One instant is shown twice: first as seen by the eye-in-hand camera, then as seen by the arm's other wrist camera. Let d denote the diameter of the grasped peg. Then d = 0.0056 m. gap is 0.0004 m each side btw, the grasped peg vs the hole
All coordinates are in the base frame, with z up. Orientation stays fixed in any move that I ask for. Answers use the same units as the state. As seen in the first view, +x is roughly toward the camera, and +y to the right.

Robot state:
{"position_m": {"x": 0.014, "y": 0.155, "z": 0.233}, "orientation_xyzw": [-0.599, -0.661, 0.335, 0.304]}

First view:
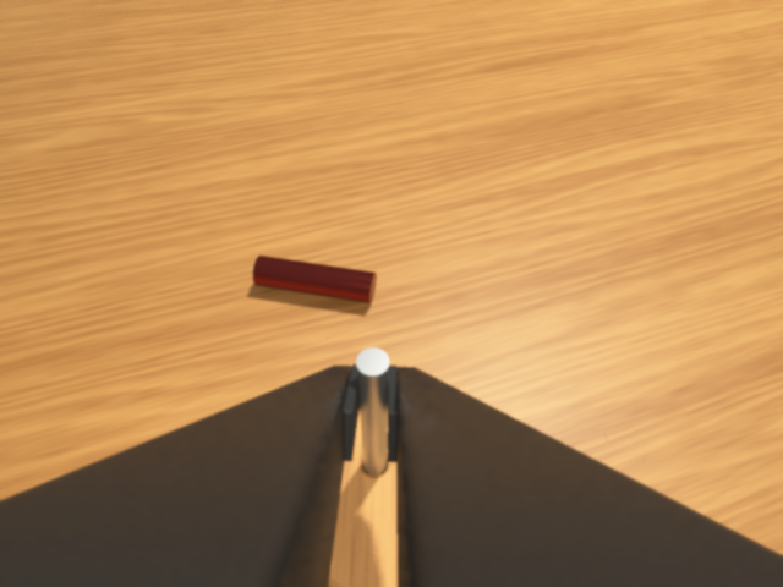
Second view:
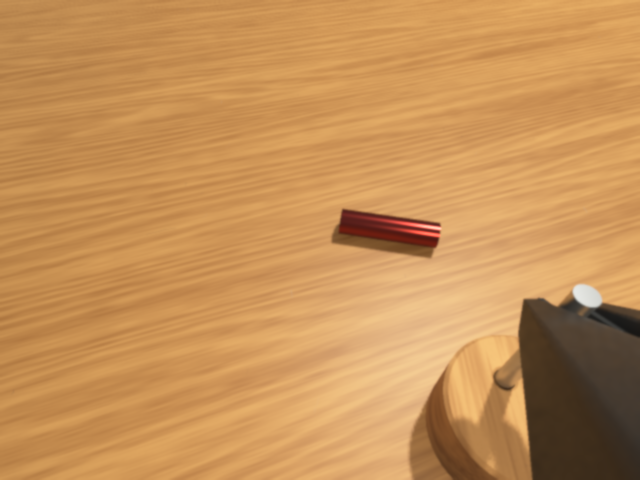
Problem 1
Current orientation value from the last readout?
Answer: [-0.599, -0.661, 0.335, 0.304]
